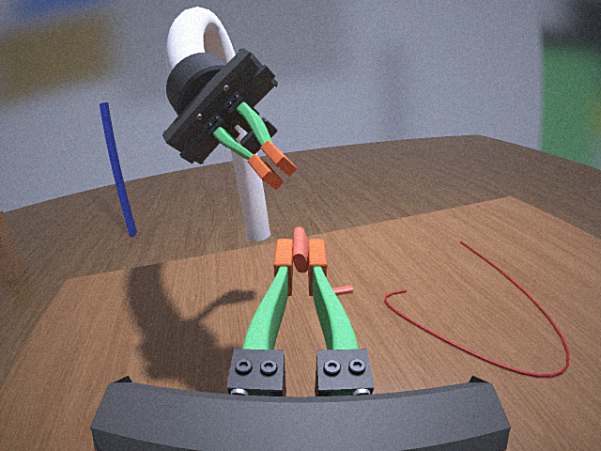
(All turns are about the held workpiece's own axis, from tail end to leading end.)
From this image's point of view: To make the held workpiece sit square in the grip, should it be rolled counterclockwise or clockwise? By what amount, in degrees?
clockwise, 19 deg

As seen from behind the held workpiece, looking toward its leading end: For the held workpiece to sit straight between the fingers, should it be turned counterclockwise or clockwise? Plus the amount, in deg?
clockwise, 19 deg

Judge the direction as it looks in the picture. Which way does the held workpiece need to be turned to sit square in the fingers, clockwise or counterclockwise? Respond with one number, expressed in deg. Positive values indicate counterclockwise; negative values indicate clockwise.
-19

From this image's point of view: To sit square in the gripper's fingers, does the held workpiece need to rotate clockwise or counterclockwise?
clockwise
